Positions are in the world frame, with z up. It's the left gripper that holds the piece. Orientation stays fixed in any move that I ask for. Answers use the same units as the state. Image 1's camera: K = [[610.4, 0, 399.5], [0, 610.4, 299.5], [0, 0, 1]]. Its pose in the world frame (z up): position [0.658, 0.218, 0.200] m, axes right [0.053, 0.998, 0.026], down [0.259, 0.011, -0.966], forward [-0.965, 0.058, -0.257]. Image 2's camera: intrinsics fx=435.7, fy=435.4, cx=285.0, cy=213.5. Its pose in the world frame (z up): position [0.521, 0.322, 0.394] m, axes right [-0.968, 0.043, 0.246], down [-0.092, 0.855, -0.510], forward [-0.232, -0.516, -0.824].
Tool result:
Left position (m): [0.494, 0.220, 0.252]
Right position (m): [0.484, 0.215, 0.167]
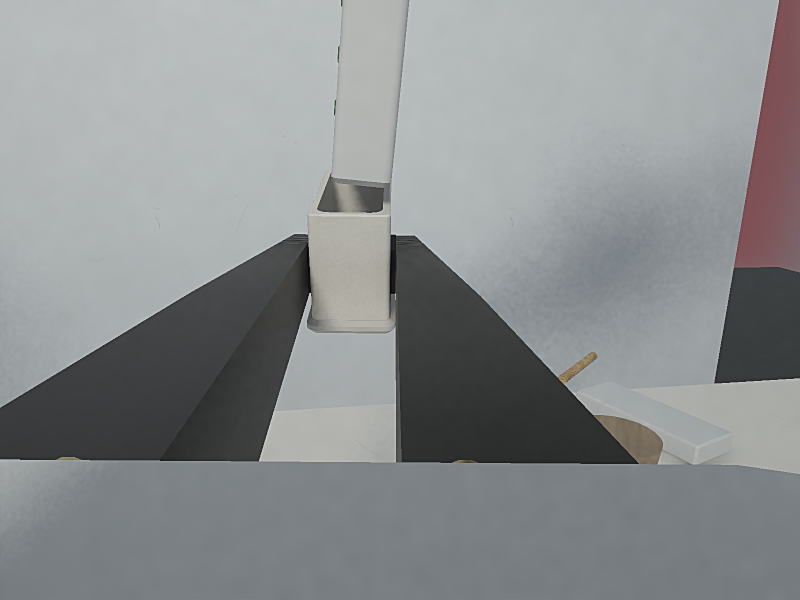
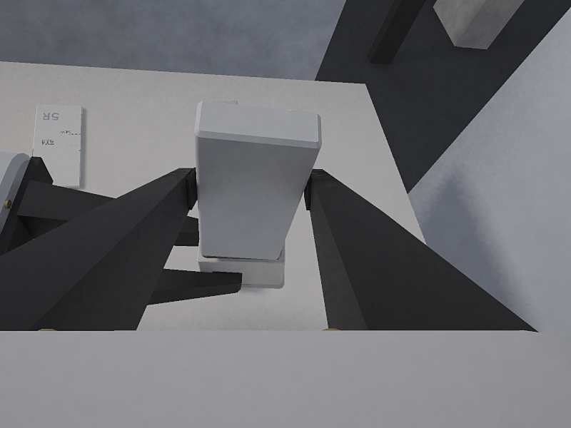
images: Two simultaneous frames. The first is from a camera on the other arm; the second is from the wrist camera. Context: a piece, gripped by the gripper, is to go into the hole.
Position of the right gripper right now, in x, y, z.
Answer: [0.484, 0.215, 0.167]
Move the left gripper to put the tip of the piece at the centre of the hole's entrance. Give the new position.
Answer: [0.492, 0.217, 0.248]
